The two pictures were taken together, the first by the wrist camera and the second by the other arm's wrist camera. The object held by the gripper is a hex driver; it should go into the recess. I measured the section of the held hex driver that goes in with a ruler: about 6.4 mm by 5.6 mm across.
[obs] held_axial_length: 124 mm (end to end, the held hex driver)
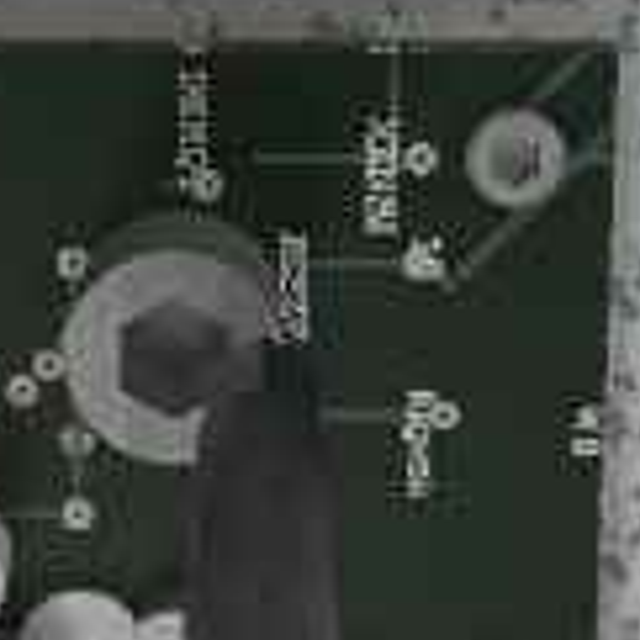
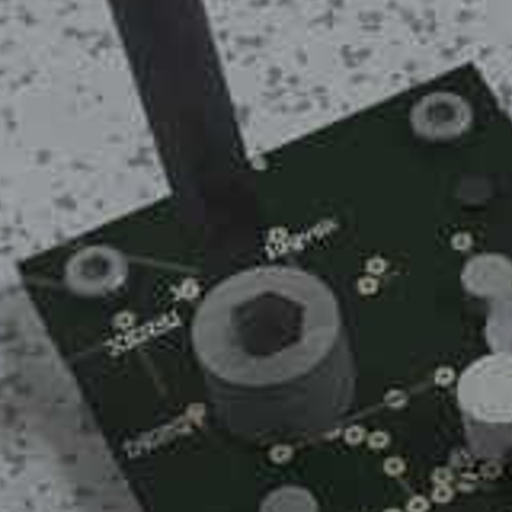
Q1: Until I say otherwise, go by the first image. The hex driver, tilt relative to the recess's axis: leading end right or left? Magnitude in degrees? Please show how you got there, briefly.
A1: Leading end at (261, 392)
30 mm back along its center line: (261, 600)
If it were straight, that would be at (261, 600)
The difference has a component of 0.0 px left
At about 23.7 px/mm, that's 0.0 / 23.7 = 0.0 mm
Its back end leans asin(0.0 / 30) = 0° that way
Answer: 0 degrees
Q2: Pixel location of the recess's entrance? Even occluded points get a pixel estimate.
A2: (174, 358)
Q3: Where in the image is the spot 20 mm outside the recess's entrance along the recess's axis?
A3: (162, 479)
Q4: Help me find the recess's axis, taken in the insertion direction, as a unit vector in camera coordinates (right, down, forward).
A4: [0.00, -0.33, 0.94]
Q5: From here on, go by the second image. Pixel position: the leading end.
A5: (229, 240)
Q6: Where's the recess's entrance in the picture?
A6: (265, 324)
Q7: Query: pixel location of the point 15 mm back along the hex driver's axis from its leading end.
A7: (191, 117)
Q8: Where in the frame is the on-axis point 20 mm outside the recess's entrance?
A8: (217, 165)
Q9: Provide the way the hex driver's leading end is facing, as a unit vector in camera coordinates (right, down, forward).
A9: [0.04, 0.59, 0.81]
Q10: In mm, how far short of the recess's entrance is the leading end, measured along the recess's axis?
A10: 5.8 mm
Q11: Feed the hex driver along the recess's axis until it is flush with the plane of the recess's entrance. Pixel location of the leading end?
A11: (243, 284)
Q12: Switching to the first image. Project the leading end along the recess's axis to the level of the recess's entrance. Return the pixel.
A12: (262, 359)
